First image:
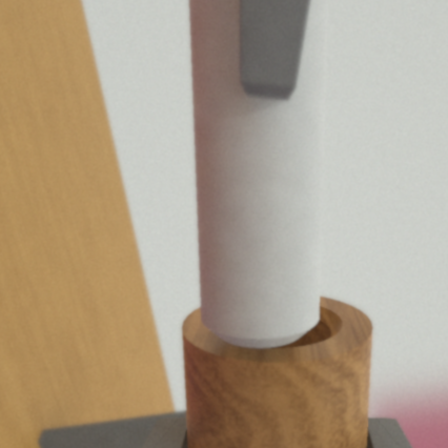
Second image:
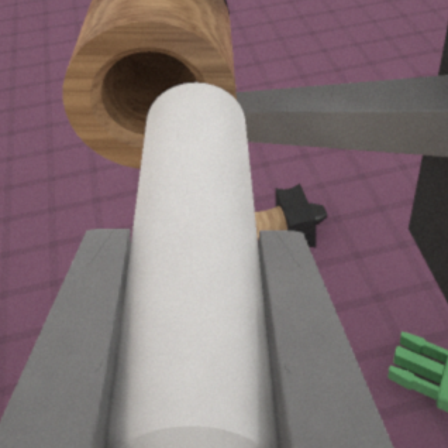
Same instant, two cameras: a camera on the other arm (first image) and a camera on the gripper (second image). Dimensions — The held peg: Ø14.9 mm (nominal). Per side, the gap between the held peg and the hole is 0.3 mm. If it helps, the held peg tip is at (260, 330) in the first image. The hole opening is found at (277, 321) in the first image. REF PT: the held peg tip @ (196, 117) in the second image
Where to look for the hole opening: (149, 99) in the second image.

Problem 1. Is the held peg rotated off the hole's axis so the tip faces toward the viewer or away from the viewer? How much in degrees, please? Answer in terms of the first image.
0 deg
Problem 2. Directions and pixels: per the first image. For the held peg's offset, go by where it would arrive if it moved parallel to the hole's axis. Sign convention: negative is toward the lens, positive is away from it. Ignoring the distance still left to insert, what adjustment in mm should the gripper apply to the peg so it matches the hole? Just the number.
7
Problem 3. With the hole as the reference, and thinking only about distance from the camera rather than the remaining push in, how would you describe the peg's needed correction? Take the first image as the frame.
Further from the camera
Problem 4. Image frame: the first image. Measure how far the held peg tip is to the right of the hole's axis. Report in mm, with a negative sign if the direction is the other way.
-2
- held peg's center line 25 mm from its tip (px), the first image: (259, 126)
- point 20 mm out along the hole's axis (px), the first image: (277, 178)
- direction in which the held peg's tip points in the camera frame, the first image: [0.00, 0.96, 0.26]
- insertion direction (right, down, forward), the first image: [0.00, 0.96, 0.26]
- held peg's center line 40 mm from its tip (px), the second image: (193, 344)
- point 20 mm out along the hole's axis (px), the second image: (138, 185)
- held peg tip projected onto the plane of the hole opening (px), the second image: (196, 112)
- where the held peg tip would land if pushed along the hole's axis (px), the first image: (260, 341)
